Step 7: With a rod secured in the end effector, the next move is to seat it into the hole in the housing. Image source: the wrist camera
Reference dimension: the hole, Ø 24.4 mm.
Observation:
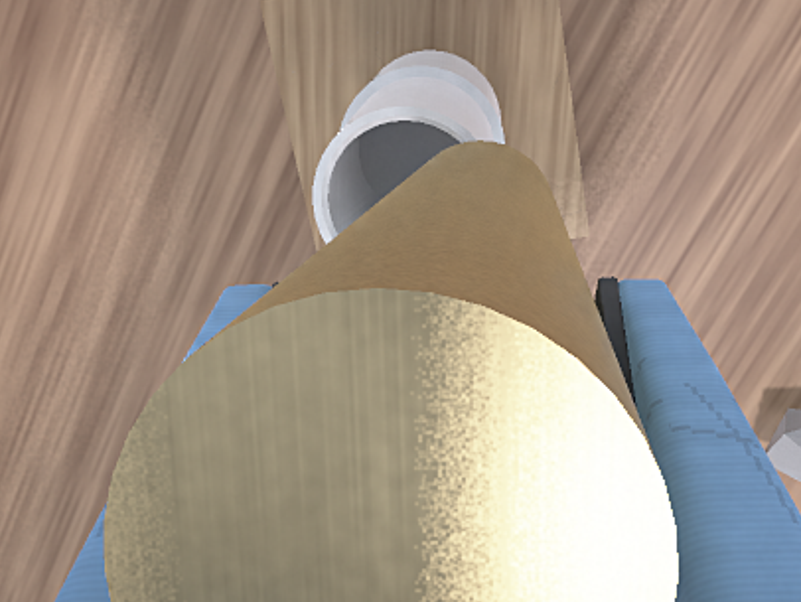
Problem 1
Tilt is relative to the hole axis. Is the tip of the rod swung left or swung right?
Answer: It's swung right.
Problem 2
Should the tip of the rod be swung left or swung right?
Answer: It should be swung left.
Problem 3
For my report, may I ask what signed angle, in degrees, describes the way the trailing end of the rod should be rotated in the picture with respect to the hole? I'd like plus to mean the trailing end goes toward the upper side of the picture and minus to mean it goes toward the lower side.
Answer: -6°
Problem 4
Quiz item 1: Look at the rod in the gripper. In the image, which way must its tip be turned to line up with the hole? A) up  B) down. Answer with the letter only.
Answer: A
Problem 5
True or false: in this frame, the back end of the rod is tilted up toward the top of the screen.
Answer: True
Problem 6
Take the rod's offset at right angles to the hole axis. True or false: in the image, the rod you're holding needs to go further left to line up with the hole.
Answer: True
